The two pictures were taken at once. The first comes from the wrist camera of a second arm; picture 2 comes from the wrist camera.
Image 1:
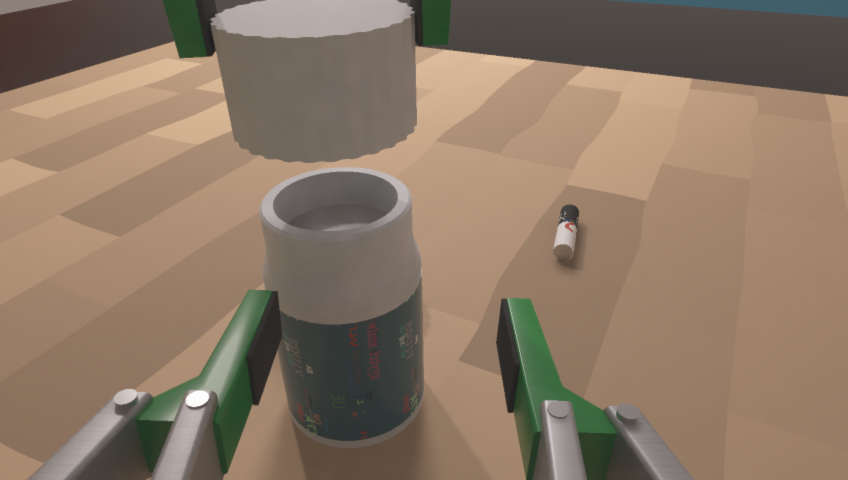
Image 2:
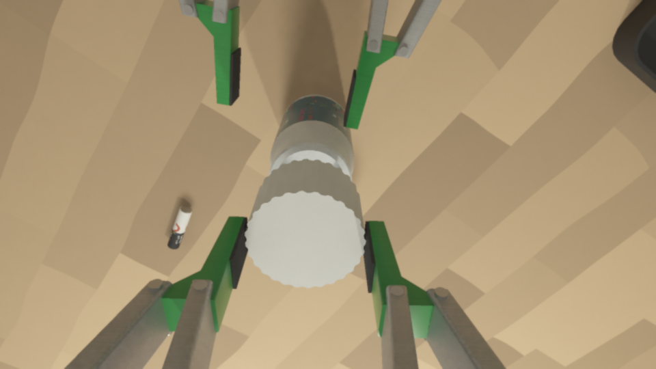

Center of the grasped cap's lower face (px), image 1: (326, 124)
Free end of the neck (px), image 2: (310, 181)
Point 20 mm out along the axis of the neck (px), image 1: (329, 139)
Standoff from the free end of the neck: 24.4 mm
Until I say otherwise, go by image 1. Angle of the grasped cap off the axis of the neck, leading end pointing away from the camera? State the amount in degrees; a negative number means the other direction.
0
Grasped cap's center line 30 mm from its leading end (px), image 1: (314, 17)
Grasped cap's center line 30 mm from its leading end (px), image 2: (305, 241)
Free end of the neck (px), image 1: (336, 198)
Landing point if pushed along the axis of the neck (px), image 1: (334, 197)
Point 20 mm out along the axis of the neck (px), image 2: (308, 200)
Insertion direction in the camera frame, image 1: [0.01, 0.84, 0.54]
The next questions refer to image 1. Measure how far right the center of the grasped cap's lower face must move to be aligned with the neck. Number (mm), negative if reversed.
0.4
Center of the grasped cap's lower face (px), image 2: (308, 205)
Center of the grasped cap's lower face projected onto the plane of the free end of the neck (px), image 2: (310, 182)
